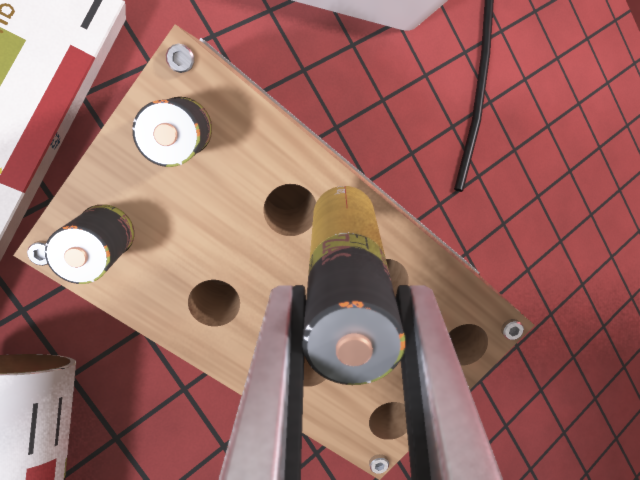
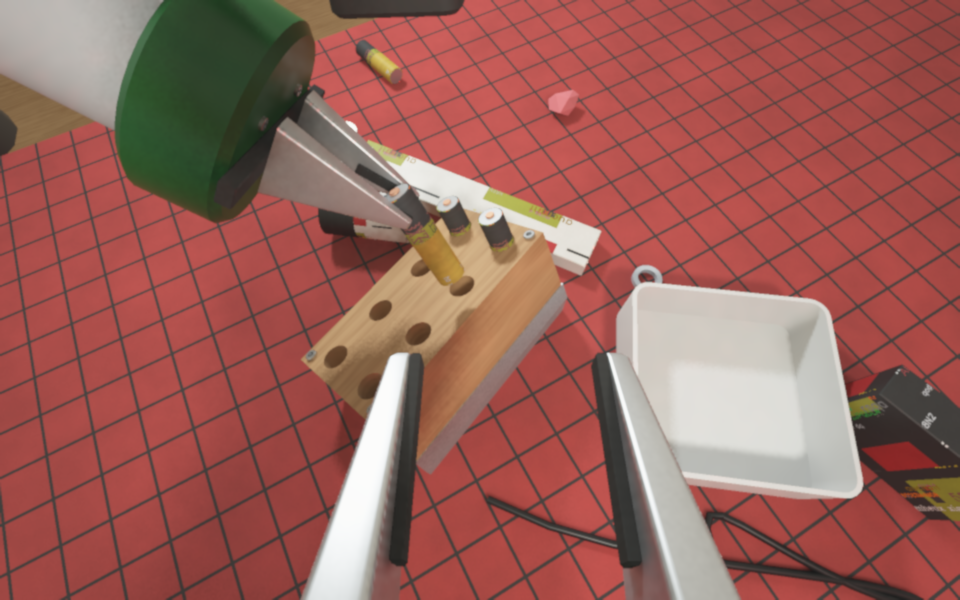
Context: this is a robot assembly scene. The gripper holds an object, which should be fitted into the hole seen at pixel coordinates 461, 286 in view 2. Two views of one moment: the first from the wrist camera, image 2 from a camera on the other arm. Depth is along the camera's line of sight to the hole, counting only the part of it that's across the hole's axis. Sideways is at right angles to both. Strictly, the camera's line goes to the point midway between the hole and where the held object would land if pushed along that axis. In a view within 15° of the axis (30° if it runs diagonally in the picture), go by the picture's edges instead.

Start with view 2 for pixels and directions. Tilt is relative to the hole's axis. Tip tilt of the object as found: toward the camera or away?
As found, the tip is tilted 9° toward the camera.

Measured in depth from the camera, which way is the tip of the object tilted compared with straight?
Toward the camera

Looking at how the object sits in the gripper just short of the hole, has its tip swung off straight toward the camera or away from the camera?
Its tip has swung 9° toward the camera.

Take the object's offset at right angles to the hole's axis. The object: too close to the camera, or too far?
Too close

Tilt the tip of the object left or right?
Left

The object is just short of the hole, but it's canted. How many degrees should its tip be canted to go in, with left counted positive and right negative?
+3°
